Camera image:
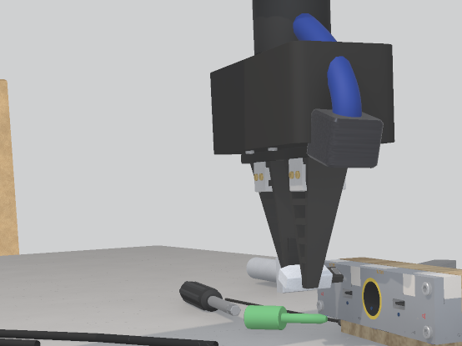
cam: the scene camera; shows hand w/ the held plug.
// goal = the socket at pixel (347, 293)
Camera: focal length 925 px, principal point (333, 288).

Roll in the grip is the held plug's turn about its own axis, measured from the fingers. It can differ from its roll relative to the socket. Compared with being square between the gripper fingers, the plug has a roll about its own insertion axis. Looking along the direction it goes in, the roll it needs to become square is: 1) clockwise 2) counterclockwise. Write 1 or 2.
2
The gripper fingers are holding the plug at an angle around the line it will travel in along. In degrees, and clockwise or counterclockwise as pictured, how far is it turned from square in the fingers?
22.6 degrees, clockwise
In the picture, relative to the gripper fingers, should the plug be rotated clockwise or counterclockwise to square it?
It should be rotated counterclockwise.
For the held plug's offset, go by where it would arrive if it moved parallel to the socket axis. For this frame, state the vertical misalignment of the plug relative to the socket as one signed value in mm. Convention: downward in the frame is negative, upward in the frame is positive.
+11.4 mm
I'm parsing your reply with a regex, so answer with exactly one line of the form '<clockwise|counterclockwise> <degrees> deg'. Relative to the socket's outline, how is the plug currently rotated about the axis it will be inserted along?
clockwise 22.6 deg
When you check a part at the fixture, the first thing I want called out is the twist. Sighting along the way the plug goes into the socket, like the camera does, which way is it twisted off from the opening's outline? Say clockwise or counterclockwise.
clockwise
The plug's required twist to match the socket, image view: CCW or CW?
CCW
